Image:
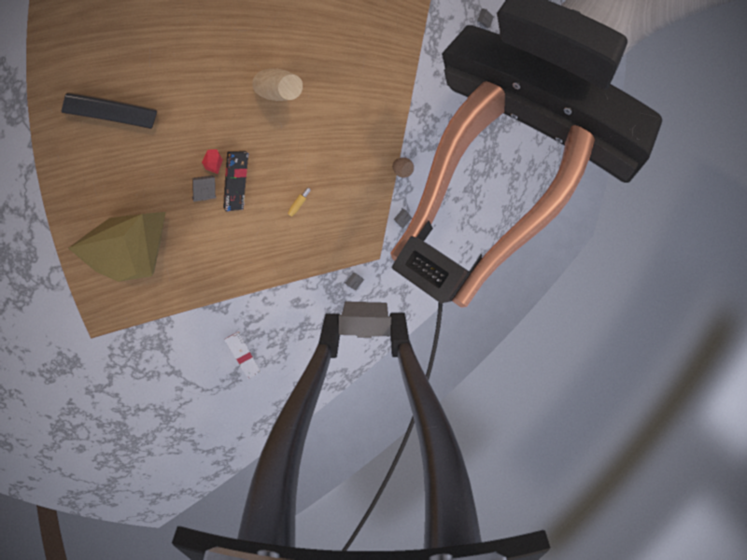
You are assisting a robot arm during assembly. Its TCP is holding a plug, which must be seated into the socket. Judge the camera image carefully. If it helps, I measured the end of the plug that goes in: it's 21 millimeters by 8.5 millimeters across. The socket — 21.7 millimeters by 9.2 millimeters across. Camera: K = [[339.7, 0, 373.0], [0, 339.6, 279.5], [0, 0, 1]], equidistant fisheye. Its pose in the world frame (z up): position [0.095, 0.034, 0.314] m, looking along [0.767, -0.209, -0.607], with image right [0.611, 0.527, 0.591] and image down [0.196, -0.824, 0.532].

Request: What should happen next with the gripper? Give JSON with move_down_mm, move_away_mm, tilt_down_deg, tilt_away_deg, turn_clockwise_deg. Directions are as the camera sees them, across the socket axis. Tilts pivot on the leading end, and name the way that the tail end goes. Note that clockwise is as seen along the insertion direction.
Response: {"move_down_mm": -19.6, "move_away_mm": -28.3, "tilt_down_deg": -18, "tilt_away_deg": 23, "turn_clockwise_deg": 29}
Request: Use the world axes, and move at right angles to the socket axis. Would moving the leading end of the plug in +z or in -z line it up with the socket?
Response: +z
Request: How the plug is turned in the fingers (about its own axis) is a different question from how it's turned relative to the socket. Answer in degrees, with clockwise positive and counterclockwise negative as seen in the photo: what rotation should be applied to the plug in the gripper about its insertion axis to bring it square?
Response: -3°
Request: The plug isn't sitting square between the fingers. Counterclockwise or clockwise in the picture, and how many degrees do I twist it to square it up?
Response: Counterclockwise, 3°
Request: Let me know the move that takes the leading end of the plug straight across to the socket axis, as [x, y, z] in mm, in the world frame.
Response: [3.6, 32.4, 11.0]
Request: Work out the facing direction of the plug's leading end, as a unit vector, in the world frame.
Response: [0.68, 0.03, -0.73]
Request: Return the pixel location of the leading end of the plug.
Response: (365, 309)
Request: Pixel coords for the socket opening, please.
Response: (426, 269)
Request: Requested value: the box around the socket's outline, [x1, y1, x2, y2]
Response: [404, 249, 449, 289]
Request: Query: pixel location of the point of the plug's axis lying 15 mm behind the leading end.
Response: (365, 321)
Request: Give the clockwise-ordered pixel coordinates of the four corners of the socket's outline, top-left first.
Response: (414, 249), (449, 273), (439, 289), (404, 264)
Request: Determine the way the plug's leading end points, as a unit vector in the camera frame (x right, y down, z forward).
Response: [0.00, -0.28, 0.96]
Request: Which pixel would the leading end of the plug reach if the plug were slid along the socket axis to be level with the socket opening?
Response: (374, 308)
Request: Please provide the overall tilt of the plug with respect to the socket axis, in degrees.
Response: 29°
